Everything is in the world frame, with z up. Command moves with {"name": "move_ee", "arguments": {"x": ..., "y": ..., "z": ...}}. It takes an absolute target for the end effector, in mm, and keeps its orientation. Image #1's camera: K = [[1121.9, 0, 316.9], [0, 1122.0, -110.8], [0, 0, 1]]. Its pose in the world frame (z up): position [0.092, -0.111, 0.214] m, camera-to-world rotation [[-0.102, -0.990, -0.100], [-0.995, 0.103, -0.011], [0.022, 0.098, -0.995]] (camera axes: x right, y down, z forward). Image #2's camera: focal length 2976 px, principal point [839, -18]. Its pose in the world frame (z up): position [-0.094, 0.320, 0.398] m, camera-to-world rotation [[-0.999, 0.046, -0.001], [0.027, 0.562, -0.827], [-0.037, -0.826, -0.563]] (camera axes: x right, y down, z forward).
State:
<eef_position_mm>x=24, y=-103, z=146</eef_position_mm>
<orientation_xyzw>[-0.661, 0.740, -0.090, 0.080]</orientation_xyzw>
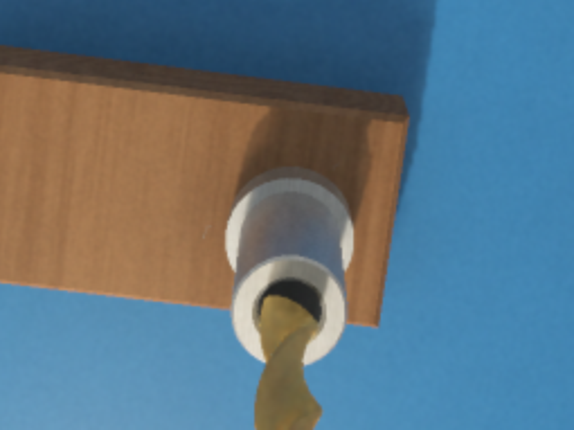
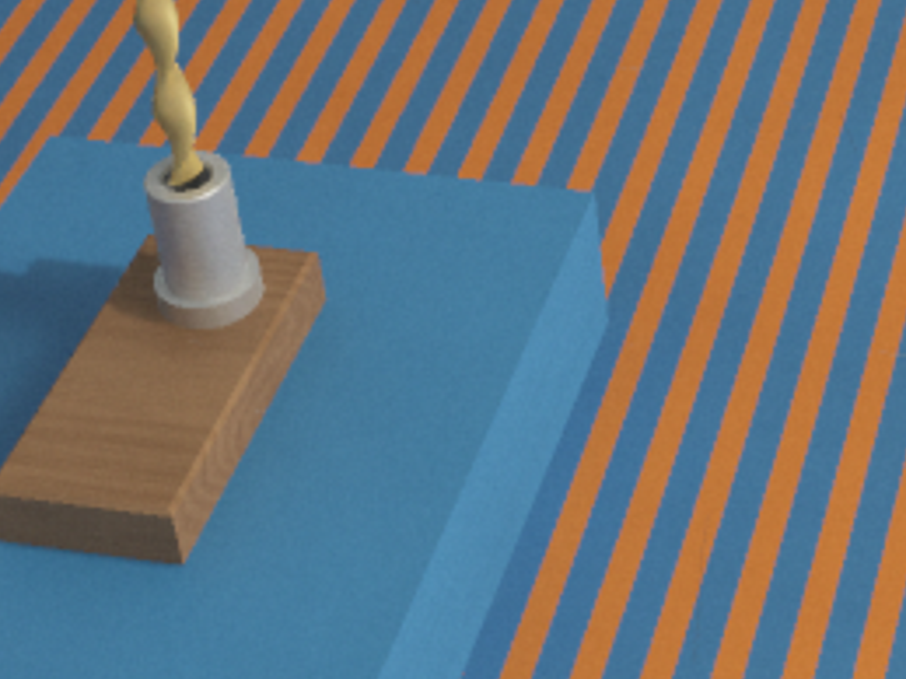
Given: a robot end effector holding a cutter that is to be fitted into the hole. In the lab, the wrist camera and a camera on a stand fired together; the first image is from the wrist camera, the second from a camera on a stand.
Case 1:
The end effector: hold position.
{"name": "move_ee", "arguments": {"x": 24, "y": -103, "z": 146}}

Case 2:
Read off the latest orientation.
[-0.661, 0.740, -0.090, 0.080]
